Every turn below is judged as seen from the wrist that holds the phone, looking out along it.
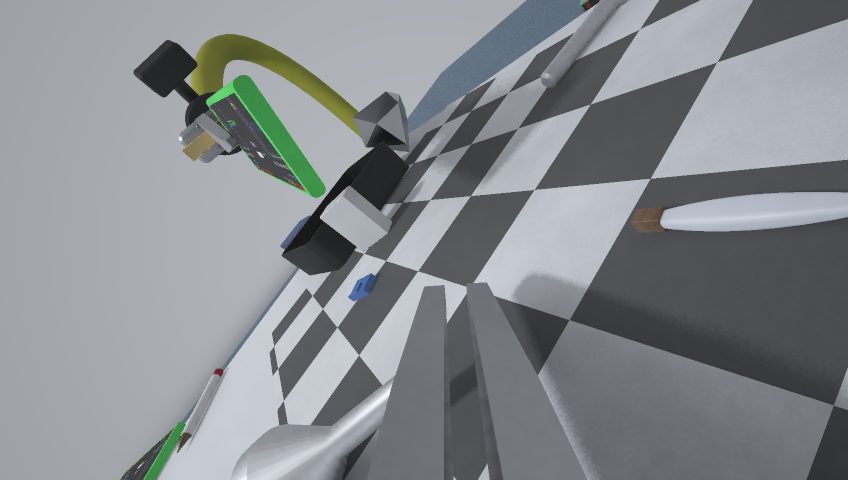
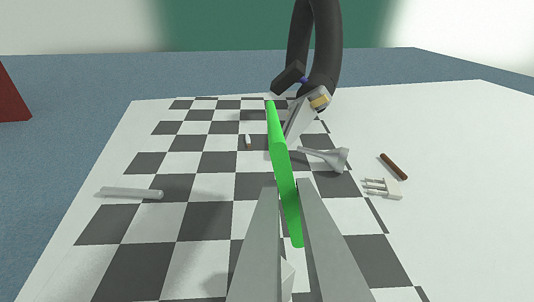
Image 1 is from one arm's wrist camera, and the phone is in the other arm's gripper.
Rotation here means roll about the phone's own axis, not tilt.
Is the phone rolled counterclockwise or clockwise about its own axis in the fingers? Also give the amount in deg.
8 deg counterclockwise

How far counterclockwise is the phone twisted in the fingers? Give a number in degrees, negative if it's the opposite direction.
+8
